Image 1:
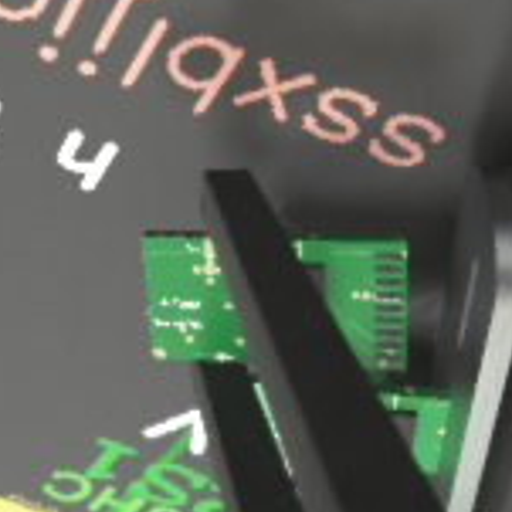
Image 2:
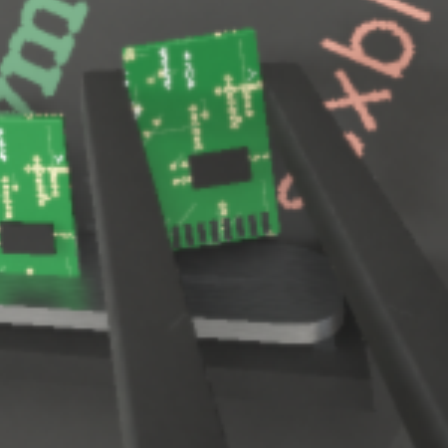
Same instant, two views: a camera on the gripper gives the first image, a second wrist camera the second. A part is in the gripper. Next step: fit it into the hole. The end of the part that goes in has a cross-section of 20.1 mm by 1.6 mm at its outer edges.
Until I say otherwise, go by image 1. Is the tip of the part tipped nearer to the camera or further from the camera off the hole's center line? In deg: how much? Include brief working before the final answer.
If it were straight, the part would be seen about 82° from end-on
It's seen about 84° from end-on
Its rear end leans 84 - 82 = 2° further from the camera, so its tip points nearer to the camera
Final answer: 2° nearer
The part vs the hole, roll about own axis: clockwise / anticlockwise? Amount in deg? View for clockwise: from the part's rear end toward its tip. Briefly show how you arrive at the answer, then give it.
Across its tip, its midline runs from [405, 366] to [406, 239]
Matched to the hole, that would run from [402, 349] to [410, 255]
So it's rolled about 16° anticlockwise
Final answer: 16° anticlockwise
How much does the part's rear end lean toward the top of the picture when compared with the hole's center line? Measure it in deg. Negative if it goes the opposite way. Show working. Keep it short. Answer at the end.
Tip at [406, 304]
30 mm back along its center line: [171, 295]
If it were straight, that would be at [171, 288]
The difference has a component of 7.5 px toward the bottom of the picture
At about 7.64 px/mm, that's 7.5 / 7.64 = 1.0 mm
Its rear end leans asin(1.0 / 30) = 2° that way, so its tip points toward the top of the picture
Final answer: -2
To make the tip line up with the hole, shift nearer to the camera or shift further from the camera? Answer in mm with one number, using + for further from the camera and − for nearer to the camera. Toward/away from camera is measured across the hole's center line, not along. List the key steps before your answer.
Image 1: tip at [406, 304], hole at [466, 311]
Image 2: tip at [214, 241], hole at [200, 279]
Let g be the gap along the axis, d the offset away from image 1's camera, and s the offset downward in image 1
s ≈ -0.4 mm
In image 1 it looks 7.1 mm out along the axis: 0.98 g + 0.18 d = 7.1
In image 2 it looks 2.7 mm across the axis (right is positive): -0.76 d - 0.66 s = 2.7
Solving: g = 7.8 mm, d = -3.2 mm
Final answer: 3.2
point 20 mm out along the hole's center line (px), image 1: [306, 300]
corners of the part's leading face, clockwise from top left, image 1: [405, 235], [407, 243], [406, 370], [404, 362]
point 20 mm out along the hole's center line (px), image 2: [189, 161]
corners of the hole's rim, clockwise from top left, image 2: [137, 272], [267, 279], [267, 287], [136, 279]
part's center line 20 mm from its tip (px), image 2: [198, 120]
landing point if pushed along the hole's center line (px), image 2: [218, 287]
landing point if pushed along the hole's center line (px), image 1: [471, 309]
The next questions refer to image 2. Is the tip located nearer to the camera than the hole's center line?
yes
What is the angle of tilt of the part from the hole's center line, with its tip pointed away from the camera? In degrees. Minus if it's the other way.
1
